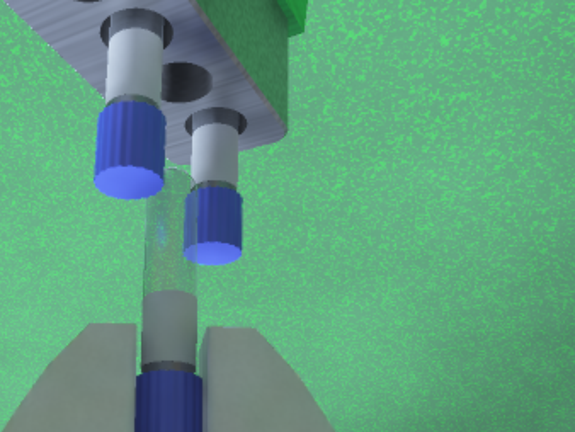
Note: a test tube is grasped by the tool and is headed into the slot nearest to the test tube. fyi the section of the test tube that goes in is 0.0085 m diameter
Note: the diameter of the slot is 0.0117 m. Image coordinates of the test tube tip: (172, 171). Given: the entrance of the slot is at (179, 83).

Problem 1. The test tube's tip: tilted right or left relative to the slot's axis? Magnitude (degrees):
Left, 1 degree
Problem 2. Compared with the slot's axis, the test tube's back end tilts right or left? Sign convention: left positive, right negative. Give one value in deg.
-1
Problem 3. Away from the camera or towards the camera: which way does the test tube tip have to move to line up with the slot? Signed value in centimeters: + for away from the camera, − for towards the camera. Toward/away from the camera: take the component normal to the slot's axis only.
+0.35
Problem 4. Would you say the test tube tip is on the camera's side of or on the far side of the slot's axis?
Camera's side
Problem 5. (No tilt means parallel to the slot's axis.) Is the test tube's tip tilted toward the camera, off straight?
No.
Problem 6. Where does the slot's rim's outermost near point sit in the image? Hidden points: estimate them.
(180, 62)
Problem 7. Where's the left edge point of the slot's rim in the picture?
(145, 83)
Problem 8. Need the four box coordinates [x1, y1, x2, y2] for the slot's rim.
[146, 62, 213, 102]
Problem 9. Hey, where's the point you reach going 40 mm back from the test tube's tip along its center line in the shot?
(167, 407)
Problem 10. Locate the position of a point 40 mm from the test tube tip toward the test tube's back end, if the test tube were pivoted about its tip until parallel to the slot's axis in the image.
(162, 409)
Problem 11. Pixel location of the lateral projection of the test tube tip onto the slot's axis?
(175, 182)
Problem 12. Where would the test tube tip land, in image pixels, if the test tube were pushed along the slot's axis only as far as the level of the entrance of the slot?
(176, 70)
